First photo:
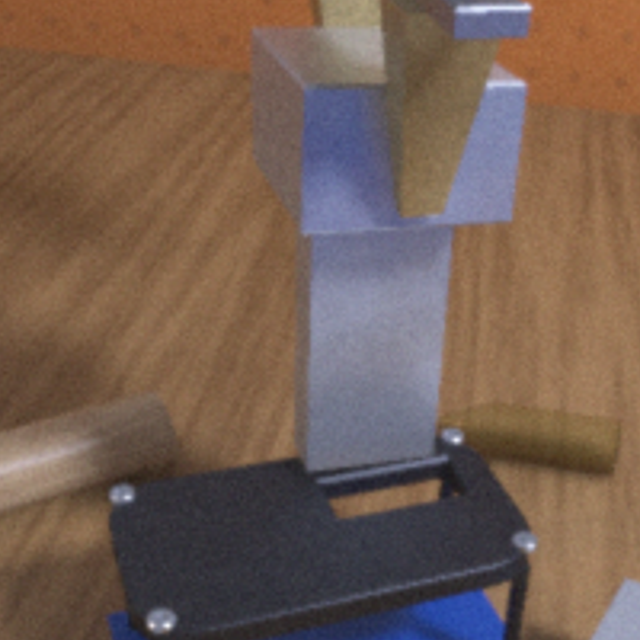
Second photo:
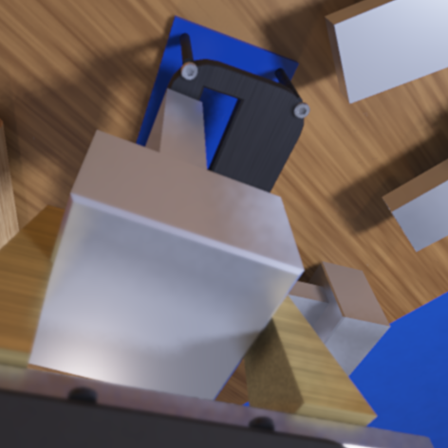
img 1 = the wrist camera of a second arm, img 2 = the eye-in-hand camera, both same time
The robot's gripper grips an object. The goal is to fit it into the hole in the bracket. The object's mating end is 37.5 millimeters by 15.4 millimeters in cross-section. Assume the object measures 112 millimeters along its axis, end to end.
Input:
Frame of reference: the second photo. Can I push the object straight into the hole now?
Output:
Not yet. Swing the object's rear end 2° right and 3° away from the camera, pivoting on its tip. Turn it 3° counterclockwise, as seen from its rear end. Shift the object 16.5 mm right and 3.0 mm away from the camera. Then slide it straight in.
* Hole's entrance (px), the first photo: (395, 486)
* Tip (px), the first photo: (363, 449)
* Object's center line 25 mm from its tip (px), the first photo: (367, 374)
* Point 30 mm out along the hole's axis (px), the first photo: (401, 397)
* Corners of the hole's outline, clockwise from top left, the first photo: (320, 481), (447, 457), (470, 491), (339, 516)
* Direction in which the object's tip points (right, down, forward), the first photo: [-0.08, 0.84, 0.54]
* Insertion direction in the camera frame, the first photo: [-0.08, 0.80, 0.59]
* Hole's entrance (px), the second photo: (206, 135)
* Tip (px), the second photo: (168, 135)
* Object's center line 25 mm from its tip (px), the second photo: (166, 160)
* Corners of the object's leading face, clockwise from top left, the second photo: (167, 88), (202, 102), (170, 176), (138, 165)
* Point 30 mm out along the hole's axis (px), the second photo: (212, 169)
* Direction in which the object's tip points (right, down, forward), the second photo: [-0.02, -0.57, 0.82]
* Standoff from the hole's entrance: 2.4 mm
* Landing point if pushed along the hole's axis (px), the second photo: (168, 132)
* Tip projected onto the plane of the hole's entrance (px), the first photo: (363, 456)
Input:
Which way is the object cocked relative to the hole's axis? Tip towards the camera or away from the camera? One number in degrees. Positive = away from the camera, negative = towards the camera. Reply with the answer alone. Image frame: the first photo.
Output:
-4
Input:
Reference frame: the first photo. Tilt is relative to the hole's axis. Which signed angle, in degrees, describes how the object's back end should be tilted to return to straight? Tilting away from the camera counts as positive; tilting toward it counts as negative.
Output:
-4°
